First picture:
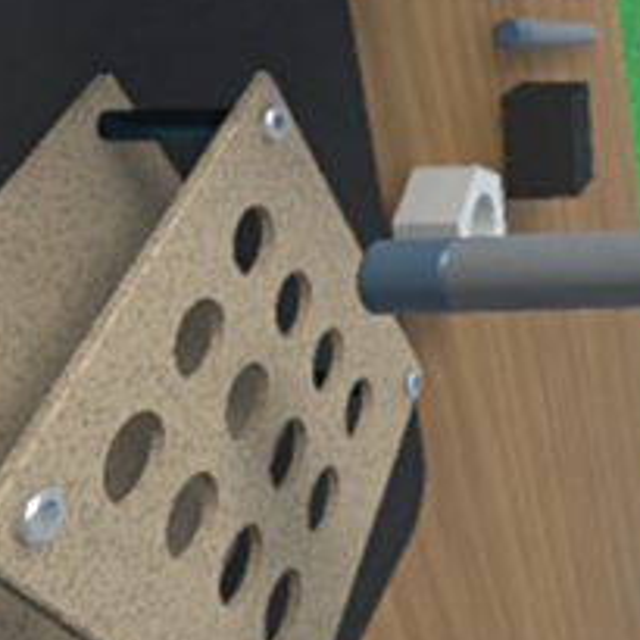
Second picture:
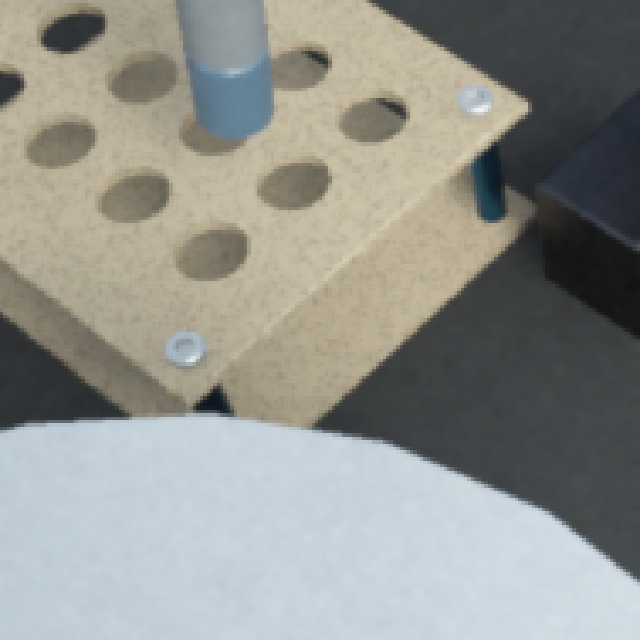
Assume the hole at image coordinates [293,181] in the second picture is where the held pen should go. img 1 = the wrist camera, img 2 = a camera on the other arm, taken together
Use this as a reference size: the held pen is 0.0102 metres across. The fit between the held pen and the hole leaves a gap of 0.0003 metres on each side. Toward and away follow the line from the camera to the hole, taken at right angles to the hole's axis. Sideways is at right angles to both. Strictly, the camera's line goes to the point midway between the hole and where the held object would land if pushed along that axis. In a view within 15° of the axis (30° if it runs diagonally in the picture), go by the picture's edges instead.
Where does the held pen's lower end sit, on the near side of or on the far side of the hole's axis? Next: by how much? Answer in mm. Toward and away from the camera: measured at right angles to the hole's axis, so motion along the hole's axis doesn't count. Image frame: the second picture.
near side, 6 mm
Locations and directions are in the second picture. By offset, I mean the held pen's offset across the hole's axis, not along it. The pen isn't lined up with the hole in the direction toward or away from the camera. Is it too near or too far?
Too near
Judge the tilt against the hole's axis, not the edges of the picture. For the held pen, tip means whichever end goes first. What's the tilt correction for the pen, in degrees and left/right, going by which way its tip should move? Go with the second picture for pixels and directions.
8° right
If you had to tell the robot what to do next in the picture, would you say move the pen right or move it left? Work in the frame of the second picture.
I'd say move it right.
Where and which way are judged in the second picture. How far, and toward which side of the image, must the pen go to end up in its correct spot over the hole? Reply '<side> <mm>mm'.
right 5mm
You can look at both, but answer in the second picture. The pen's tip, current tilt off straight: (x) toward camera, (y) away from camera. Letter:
y
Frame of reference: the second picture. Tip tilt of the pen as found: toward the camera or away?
As found, the tip is tilted 4° away from the camera.
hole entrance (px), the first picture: x=200, y=338
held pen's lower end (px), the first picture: x=374, y=277
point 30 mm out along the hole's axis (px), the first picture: x=424, y=334
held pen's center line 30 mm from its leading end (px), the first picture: x=580, y=270
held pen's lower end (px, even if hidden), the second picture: x=235, y=113
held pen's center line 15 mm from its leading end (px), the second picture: x=223, y=27
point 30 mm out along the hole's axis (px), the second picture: x=244, y=22
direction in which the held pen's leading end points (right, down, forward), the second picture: [-0.14, 0.45, 0.88]
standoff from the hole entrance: 22 mm
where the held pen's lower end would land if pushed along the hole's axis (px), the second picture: x=272, y=222
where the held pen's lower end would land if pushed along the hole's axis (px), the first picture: x=216, y=280
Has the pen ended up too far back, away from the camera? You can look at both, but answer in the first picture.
Yes
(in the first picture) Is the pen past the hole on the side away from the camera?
Yes
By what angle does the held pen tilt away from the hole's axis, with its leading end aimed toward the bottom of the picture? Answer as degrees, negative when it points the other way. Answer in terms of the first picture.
1
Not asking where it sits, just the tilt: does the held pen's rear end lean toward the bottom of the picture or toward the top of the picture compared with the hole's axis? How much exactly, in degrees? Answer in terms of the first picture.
up, 1°
